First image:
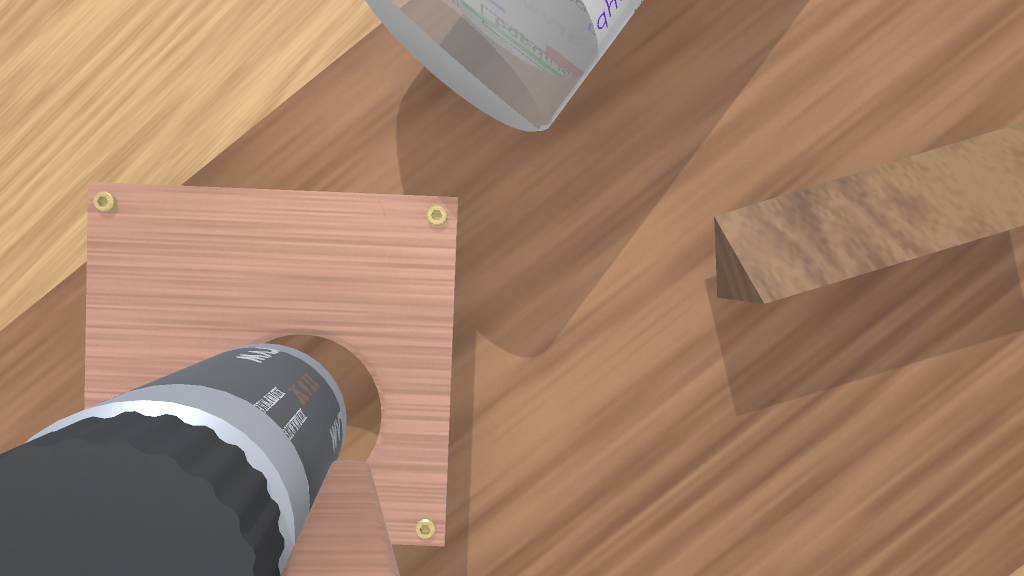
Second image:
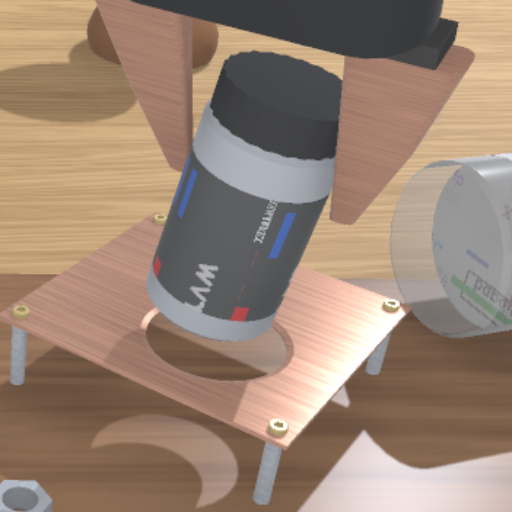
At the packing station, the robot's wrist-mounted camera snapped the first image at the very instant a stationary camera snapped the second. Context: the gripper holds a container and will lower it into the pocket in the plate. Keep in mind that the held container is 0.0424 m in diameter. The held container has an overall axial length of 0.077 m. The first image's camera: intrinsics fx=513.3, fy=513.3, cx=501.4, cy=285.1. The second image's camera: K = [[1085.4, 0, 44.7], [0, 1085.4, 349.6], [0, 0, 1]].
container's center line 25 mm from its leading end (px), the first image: (231, 454)
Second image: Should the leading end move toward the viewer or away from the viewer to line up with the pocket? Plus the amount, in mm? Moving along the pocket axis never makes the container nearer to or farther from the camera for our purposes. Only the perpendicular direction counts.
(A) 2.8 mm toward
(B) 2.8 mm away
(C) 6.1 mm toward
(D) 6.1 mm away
A
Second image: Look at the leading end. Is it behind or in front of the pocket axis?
behind
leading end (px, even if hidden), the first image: (264, 422)
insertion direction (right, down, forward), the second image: [-0.06, 0.83, 0.56]
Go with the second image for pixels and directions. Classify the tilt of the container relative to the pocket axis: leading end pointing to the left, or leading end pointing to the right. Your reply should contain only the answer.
left
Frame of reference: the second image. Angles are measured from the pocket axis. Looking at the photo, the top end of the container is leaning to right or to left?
right
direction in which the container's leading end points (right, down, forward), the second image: [-0.21, 0.76, 0.62]
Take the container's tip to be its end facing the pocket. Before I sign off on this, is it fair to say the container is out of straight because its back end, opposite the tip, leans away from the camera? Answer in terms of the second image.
No
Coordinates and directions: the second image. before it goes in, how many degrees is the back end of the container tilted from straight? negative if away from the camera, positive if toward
+3°
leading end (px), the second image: (208, 303)
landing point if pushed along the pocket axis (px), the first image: (281, 411)
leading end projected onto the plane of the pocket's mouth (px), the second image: (203, 330)
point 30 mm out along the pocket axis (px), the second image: (231, 256)
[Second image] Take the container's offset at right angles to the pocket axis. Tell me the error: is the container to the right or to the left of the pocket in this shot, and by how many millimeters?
To the left, 4.7 millimeters
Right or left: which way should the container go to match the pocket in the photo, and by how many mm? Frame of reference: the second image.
Right, 4.7 mm
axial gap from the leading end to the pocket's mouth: 10.6 mm
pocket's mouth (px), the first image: (300, 414)
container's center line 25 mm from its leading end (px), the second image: (232, 239)
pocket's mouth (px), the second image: (216, 337)
